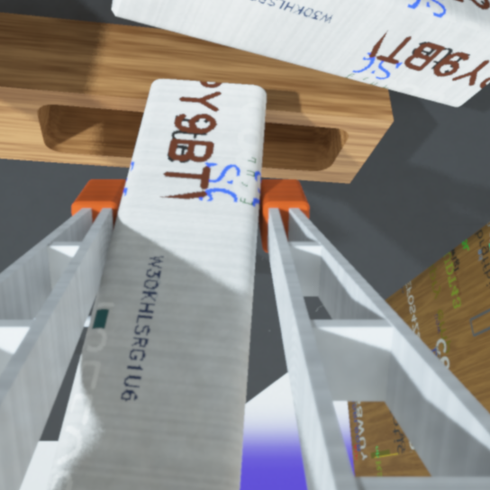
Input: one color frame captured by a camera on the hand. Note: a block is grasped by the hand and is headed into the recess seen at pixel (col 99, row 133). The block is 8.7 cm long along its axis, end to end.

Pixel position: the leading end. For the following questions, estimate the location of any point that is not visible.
(209, 109)
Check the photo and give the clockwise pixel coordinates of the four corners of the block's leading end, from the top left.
(155, 78), (262, 86), (258, 138), (161, 130)
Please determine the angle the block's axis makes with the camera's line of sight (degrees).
43.9
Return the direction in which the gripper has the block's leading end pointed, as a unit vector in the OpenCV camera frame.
[0.09, -0.77, 0.63]
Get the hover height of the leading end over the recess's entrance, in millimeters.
2.6
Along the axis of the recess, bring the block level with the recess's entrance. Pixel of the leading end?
(209, 100)
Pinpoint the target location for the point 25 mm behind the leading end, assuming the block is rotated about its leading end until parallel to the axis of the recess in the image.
(207, 208)
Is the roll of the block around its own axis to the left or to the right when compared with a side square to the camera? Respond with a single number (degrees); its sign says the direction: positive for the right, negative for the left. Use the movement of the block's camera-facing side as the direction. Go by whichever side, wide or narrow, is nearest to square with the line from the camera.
-7.1
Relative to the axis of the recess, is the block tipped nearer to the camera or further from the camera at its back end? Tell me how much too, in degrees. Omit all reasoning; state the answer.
9.4° nearer
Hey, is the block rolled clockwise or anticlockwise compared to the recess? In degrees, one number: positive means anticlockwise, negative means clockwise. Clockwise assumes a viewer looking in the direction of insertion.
8.3
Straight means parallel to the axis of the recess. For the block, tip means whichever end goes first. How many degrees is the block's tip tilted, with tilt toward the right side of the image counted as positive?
6.9°
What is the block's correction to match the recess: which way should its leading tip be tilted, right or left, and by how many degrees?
Left, 6.9 degrees
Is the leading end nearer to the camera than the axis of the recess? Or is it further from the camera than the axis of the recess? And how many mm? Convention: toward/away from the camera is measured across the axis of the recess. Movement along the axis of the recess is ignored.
17.4 mm nearer
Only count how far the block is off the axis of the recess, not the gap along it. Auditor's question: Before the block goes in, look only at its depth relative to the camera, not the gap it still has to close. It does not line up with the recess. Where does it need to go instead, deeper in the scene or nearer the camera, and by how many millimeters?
Deeper in the scene, 17.4 mm
